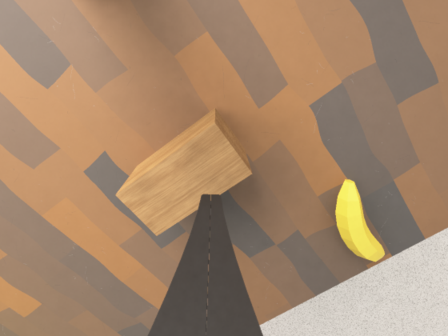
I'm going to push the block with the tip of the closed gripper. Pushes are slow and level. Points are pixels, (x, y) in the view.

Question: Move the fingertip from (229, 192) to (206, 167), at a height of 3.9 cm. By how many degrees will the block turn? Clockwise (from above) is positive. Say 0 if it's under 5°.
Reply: -15
